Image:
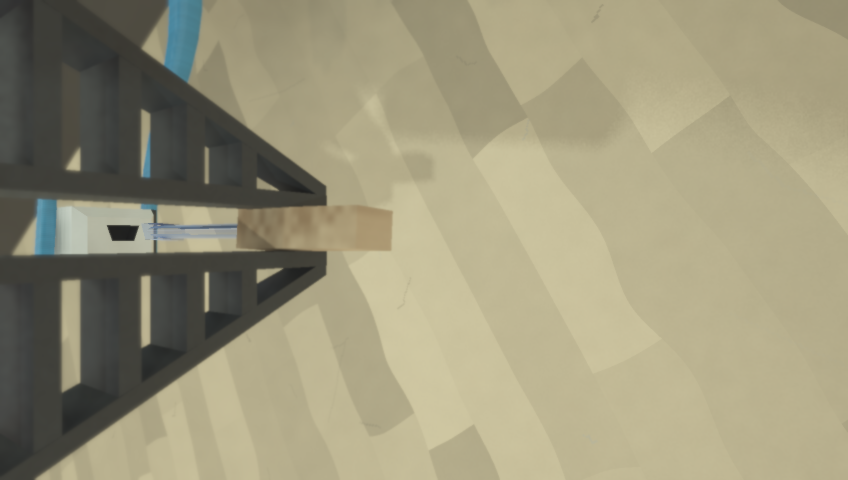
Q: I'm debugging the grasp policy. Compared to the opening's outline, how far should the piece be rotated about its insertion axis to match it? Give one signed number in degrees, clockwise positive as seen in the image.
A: -4°
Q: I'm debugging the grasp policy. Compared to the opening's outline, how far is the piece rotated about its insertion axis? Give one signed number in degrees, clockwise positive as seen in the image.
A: 4°
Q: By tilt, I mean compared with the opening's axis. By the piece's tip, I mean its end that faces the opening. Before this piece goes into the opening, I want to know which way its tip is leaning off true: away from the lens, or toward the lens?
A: Toward the lens
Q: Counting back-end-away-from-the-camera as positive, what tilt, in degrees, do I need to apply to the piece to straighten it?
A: -2 degrees
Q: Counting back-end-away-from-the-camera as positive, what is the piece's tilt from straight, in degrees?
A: 2 degrees
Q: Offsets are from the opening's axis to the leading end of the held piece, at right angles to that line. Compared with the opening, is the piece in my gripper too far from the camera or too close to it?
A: It's too far from the camera.
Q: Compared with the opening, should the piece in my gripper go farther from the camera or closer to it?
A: It should go closer to the camera.
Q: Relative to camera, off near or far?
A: Far
